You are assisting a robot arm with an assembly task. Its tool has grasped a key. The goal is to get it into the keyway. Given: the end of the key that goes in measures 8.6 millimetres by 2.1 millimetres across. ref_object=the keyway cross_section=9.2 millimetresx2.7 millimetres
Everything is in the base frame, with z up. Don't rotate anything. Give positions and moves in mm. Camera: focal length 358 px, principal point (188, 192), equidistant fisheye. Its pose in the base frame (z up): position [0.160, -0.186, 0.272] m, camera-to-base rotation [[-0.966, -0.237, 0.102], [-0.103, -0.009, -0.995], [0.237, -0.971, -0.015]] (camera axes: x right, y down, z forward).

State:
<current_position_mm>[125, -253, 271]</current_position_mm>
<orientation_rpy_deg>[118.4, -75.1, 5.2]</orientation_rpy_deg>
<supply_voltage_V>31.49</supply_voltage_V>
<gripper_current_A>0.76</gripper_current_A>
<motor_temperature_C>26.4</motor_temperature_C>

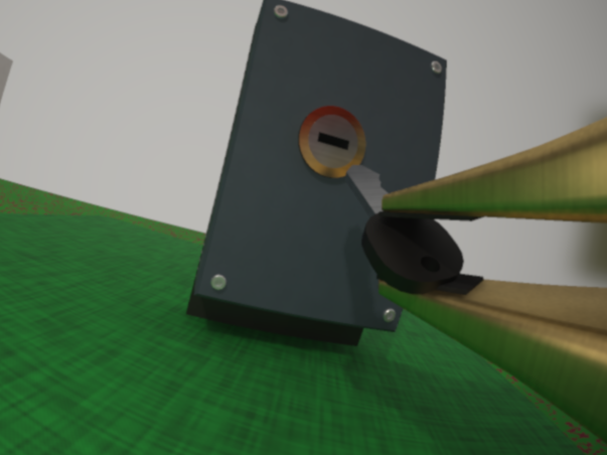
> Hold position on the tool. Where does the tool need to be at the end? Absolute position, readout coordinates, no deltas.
[125, -253, 271]
